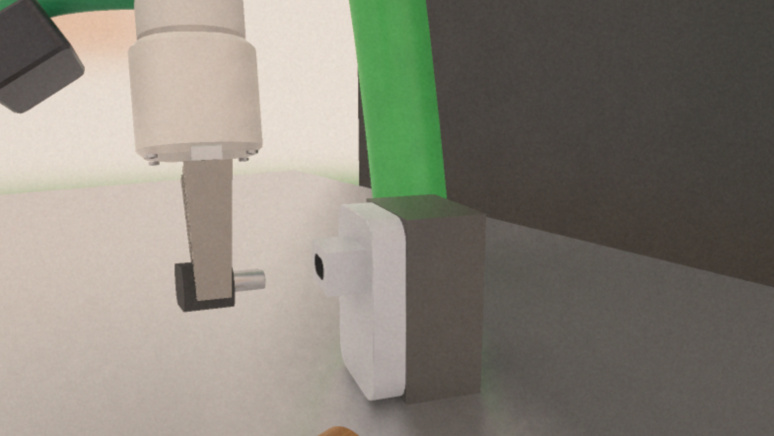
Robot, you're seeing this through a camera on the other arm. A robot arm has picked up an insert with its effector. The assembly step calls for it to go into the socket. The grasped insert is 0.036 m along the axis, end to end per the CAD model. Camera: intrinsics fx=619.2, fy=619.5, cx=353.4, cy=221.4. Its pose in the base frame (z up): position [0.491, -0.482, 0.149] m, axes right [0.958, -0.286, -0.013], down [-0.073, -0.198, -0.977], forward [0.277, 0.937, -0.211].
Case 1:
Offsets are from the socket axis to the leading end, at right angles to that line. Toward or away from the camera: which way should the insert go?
Away from the camera

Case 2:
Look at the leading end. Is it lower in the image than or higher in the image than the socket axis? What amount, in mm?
lower, 3.0 mm

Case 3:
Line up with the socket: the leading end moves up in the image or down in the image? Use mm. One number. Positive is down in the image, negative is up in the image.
-3.0

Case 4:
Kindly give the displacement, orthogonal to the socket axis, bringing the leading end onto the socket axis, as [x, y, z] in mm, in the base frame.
[0.0, 9.1, 0.4]

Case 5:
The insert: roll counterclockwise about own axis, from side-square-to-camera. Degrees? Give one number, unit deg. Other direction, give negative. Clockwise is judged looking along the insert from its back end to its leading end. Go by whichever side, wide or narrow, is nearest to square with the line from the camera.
-6

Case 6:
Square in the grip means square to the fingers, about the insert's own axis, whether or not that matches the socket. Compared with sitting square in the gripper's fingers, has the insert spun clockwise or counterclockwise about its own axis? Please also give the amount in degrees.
0°

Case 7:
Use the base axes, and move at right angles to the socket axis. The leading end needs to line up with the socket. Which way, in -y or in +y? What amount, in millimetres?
+y, 9.1 mm

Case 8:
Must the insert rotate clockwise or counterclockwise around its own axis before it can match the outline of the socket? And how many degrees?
clockwise, 11°

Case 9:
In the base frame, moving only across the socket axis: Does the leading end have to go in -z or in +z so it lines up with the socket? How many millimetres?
+z, 0.4 mm

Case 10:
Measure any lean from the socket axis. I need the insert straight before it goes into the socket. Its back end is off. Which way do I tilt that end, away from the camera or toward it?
Away from the camera.
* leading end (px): (261, 278)
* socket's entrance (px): (319, 266)
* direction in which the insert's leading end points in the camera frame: [0.93, -0.06, 0.36]
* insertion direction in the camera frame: [0.96, -0.07, 0.28]

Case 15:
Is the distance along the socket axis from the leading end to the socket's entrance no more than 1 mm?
no
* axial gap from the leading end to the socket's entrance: 28.9 mm
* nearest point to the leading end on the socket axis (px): (258, 272)
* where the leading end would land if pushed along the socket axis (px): (323, 272)
